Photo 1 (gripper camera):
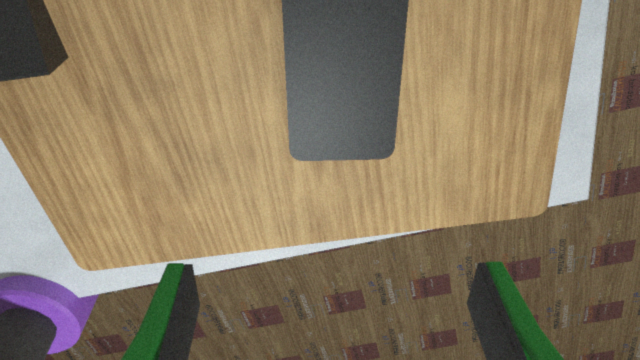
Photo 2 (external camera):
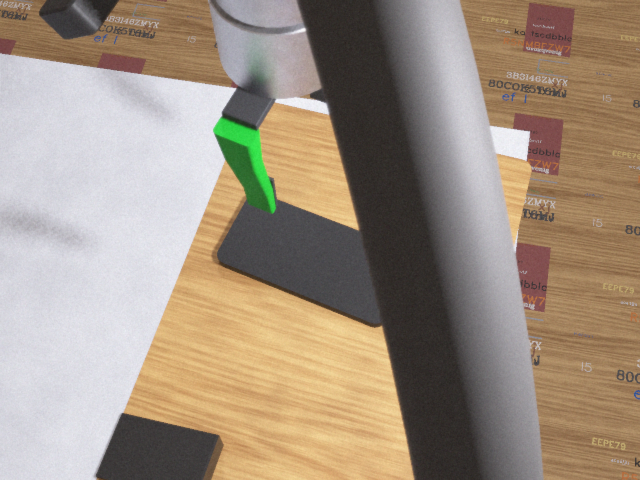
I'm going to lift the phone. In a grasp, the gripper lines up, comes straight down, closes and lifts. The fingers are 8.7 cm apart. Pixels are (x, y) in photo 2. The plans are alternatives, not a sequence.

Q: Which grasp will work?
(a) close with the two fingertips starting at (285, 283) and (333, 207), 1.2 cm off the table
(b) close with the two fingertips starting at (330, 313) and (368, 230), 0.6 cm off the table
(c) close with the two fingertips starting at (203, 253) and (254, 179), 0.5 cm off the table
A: (b)

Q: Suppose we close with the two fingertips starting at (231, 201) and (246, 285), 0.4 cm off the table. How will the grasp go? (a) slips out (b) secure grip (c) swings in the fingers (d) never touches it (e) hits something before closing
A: a

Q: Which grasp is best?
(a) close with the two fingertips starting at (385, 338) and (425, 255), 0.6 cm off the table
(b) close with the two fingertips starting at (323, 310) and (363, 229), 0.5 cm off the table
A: (b)

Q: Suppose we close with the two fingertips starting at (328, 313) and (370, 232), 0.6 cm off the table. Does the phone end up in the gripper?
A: Yes

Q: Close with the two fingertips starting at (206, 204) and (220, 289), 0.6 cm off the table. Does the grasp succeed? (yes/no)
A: no

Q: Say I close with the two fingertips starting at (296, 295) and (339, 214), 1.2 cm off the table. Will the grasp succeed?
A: No
